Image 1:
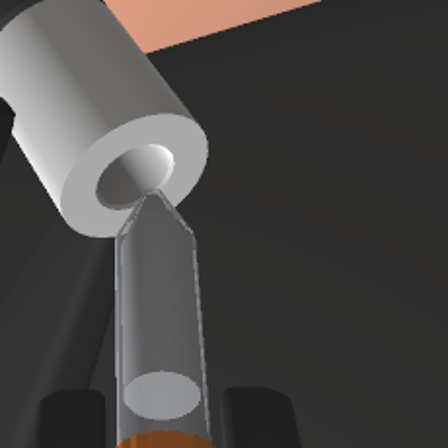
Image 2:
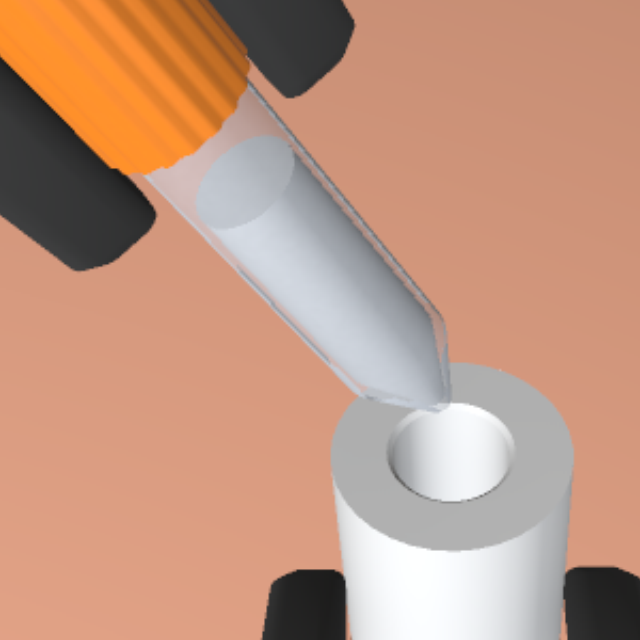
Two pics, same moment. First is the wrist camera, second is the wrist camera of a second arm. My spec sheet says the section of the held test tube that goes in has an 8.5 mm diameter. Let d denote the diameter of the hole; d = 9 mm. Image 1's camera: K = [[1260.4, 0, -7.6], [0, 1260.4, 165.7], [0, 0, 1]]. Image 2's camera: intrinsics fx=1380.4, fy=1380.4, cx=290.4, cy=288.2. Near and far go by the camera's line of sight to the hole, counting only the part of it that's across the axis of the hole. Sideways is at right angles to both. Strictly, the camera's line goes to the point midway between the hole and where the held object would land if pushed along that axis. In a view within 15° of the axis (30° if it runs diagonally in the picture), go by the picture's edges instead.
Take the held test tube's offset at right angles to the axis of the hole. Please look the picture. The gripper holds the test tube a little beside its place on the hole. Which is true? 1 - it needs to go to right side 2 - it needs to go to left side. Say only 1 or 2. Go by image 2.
1
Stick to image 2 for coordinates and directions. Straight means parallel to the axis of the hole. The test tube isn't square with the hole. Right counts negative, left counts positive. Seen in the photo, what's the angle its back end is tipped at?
25°
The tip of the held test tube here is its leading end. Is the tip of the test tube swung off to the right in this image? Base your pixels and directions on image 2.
Yes.
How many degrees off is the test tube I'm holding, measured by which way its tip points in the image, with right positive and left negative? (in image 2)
25°
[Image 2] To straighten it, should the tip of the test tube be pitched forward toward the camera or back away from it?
The tip should be pitched forward toward the camera.
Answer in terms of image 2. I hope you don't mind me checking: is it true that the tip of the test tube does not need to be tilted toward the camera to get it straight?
No
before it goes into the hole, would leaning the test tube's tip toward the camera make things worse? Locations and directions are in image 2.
no
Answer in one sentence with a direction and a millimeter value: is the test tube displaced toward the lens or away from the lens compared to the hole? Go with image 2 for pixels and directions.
It is displaced 1.3 mm away from the lens.
